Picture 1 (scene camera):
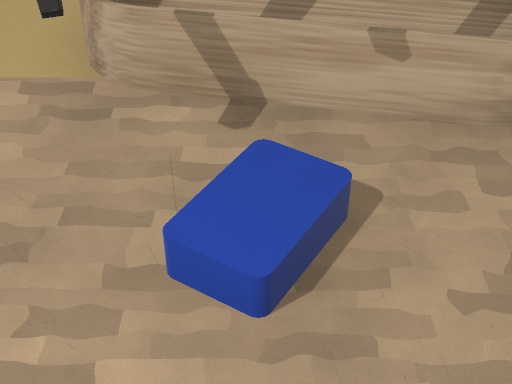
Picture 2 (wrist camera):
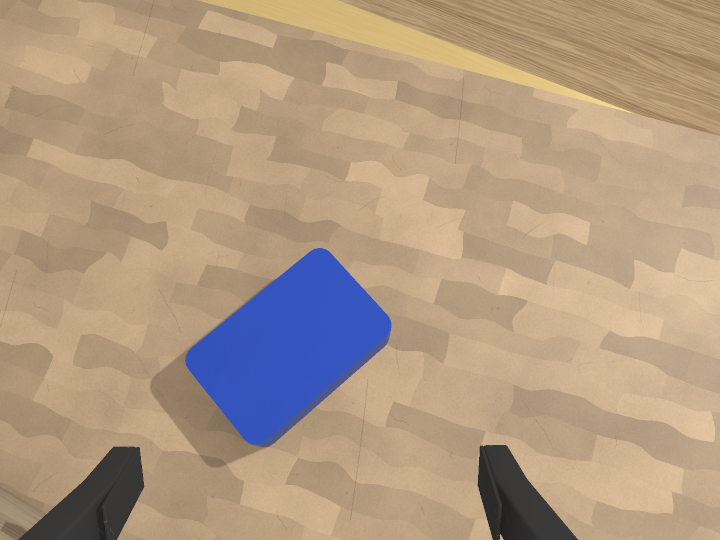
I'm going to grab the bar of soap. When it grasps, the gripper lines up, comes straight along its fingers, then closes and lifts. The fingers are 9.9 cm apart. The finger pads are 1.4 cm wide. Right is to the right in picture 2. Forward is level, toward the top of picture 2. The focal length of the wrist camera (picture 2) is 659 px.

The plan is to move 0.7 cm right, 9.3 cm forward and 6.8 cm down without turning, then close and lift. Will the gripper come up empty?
Yes.

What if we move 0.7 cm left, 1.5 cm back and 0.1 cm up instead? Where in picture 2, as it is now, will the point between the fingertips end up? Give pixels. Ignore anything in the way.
(283, 521)
